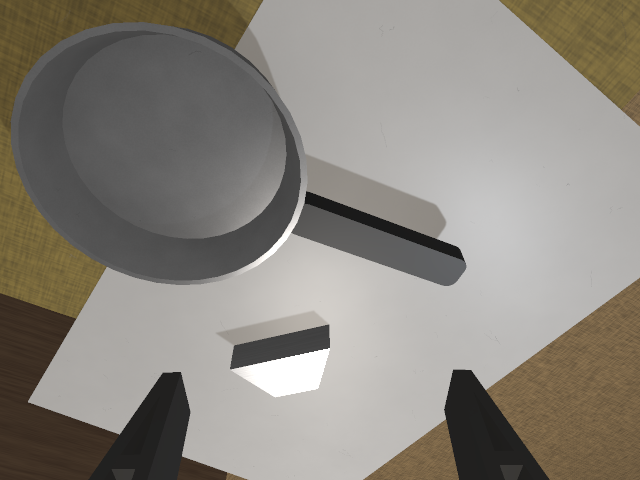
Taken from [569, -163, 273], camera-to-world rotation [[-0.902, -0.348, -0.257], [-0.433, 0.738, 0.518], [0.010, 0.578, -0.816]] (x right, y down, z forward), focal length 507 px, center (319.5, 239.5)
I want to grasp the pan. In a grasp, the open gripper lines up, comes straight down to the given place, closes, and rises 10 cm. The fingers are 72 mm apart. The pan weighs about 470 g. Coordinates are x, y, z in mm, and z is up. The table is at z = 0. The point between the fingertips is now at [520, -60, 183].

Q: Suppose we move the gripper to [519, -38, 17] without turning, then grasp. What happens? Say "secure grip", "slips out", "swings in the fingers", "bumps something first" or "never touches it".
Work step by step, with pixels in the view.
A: Open fingertips: [235, 173] and [362, 172]
Their height above the table: 17 mm
Way in: clear.
The fingers overlap it by 18 mm from their tips.
Width at the pads: 11 mm
Once gripped, the pads press on it about 10° from head-on.
Weight: about 470 g
Center of mass: [188, 160], 63 mm horizontally from the middle of where it's gripped
That's more twist than the pads can resist.
Answer: swings in the fingers
